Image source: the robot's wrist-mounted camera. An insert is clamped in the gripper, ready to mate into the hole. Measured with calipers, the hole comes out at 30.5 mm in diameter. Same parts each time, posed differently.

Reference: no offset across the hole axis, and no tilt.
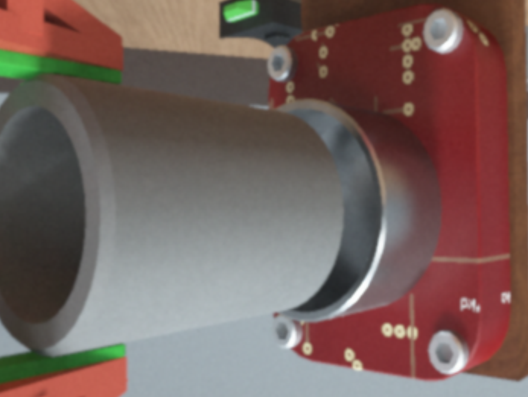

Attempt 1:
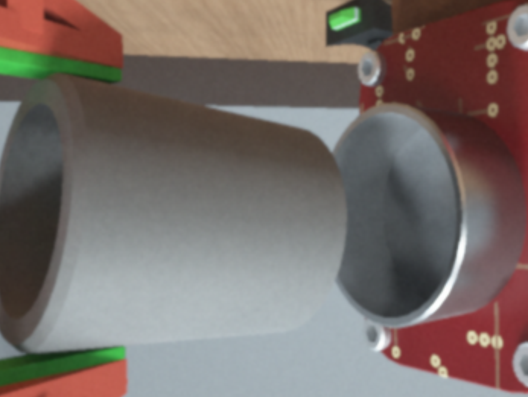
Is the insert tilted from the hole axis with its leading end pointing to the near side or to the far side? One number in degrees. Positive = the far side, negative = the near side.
3
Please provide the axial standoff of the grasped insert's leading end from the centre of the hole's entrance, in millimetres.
13.0 mm

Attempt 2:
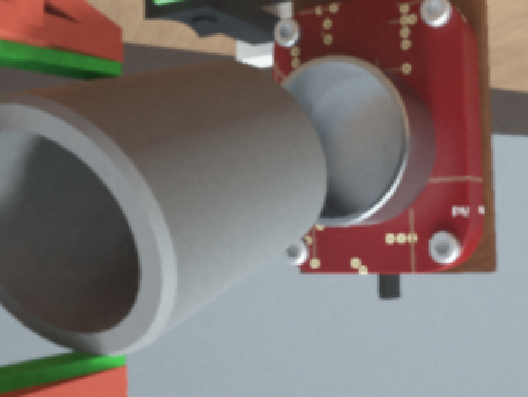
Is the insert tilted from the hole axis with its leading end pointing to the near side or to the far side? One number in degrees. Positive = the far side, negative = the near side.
4
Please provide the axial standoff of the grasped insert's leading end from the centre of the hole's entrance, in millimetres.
29.8 mm

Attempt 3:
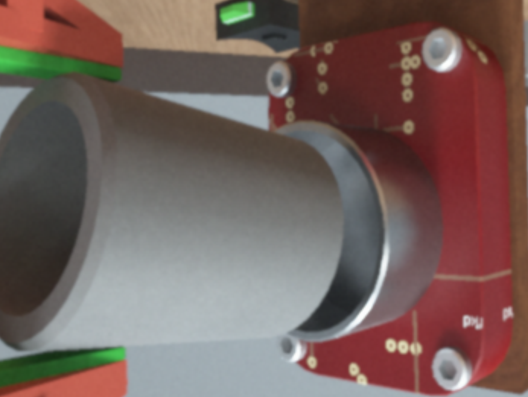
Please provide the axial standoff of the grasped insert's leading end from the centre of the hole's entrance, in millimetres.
6.1 mm

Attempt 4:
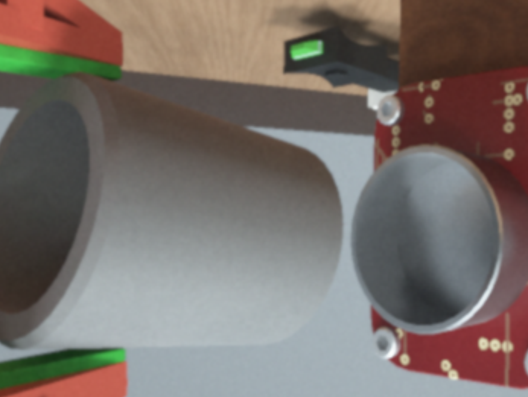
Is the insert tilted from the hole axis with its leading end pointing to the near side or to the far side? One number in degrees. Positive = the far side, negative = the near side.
0
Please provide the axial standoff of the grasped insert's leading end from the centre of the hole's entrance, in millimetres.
27.4 mm

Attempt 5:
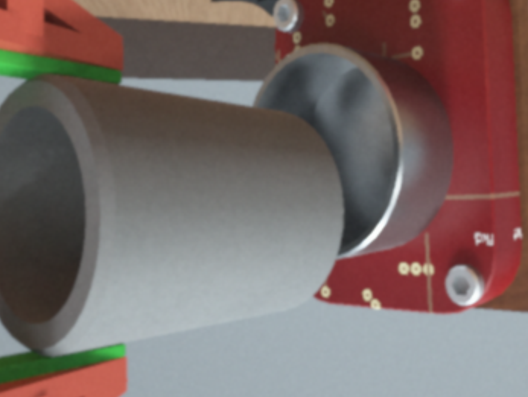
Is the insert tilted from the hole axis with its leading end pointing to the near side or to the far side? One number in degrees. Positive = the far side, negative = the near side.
-1
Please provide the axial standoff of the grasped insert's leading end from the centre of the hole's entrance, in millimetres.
9.0 mm

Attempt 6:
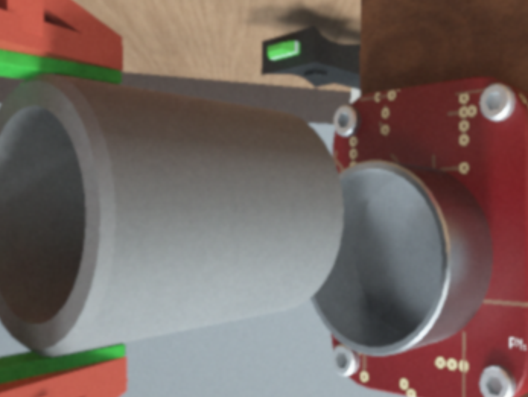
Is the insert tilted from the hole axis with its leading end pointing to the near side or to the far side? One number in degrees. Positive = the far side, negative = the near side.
1
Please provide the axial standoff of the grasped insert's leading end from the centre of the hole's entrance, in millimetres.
20.4 mm

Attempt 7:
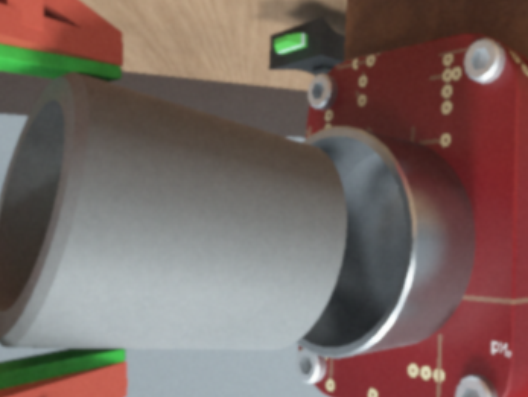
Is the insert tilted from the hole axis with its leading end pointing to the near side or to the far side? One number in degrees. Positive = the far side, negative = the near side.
-6
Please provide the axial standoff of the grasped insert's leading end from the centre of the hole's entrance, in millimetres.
6.2 mm
